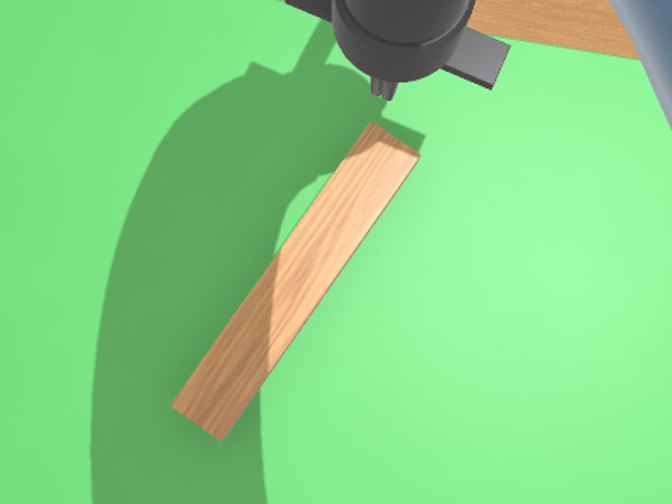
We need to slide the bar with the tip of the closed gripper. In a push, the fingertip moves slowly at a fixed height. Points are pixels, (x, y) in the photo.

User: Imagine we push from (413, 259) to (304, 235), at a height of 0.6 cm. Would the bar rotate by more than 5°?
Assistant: Yes.
